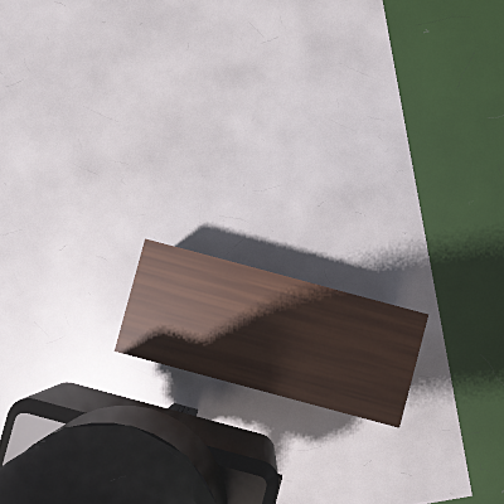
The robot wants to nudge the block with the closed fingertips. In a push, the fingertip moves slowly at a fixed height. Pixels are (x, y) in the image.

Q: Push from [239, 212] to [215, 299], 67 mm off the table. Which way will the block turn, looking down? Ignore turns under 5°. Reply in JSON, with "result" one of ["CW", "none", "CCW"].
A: {"result": "CCW"}
